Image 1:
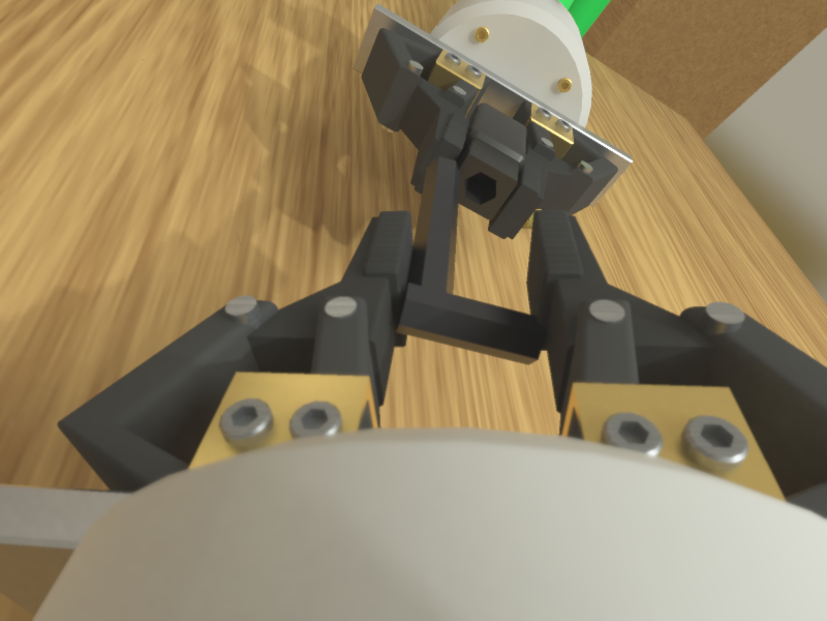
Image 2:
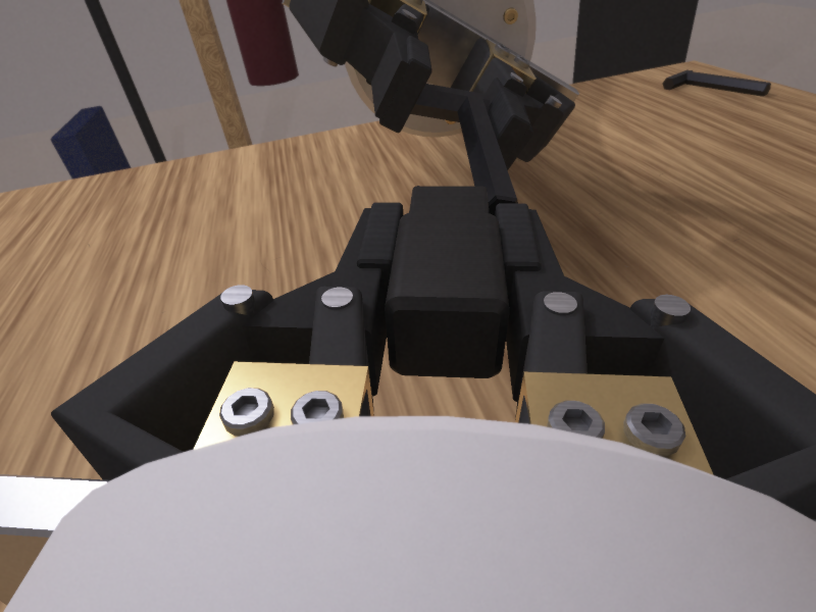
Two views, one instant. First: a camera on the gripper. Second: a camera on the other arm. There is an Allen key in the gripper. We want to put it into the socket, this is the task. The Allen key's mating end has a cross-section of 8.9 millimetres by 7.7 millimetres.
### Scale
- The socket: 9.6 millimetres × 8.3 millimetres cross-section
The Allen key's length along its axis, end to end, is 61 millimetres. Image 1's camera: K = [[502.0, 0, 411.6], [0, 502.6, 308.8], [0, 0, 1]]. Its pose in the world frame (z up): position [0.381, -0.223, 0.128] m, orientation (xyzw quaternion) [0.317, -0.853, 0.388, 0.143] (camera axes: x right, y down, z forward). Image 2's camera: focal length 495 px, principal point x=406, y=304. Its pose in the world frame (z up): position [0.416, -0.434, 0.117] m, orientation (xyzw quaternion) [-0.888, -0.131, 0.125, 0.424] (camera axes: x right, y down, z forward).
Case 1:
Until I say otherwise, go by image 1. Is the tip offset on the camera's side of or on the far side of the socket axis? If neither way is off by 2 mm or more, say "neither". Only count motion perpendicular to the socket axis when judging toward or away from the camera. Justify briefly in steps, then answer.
Image 1: tip at x=443, y=171, socket at x=480, y=188
Image 2: tip at x=501, y=214, socket at x=448, y=216
Let g be the gap along the axis, d the offset away from image 1's camera, and s the offset to the right in image 1
s ≈ -10.5 mm
In image 1 it looks -2.6 mm out along the axis: 0.44 g + 0.89 d + 0.08 s = -2.6
In image 2 it looks 0.5 mm out along the axis: 0.5 g - 0.83 d + 0.22 s = 0.5
Solving: g = 1.3 mm, d = -2.6 mm
=> Camera's side
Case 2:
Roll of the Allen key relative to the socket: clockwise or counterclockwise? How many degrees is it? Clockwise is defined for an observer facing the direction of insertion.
Counterclockwise, 12 degrees
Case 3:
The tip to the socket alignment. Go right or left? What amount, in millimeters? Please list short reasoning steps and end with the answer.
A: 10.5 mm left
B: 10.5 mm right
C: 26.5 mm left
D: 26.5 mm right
Tip at x=443, y=171, socket at x=480, y=188
Gap along the axis ≈ 1.3 mm
Pushed straight in, it lands at x=444, y=169
Its miss has a component of 40.0 px left
Scale that way ≈ 3.81 px/mm
Offset = 40.0 / 3.81 = 10.5 mm
=> B
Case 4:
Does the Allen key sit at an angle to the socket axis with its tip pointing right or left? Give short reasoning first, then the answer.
Tip at x=443, y=171
50 mm back along its center line: x=429, y=289
If it were straight, that would be at x=402, y=286
The difference has a component of 27.0 px right
At about 5.43 px/mm, that's 27.0 / 5.43 = 5.0 mm
Its rear end leans asin(5.0 / 50) = 6° that way, so its tip points left
=> Left
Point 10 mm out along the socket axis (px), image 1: x=476, y=206
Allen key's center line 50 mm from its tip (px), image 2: x=473, y=117
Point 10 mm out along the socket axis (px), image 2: x=449, y=193
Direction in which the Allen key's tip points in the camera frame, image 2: [0.02, 0.68, -0.73]
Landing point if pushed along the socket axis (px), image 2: x=501, y=217
